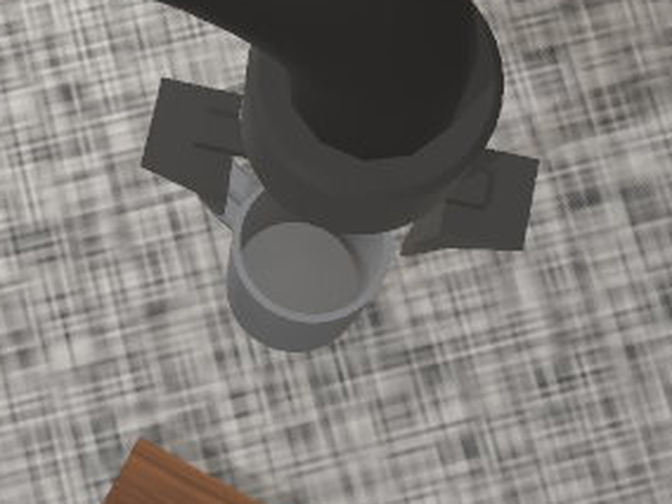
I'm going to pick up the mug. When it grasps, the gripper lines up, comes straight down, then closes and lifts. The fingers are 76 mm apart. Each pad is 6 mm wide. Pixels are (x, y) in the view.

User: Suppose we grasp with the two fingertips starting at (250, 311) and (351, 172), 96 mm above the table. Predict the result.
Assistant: It's held firmly, and lifts cleanly.
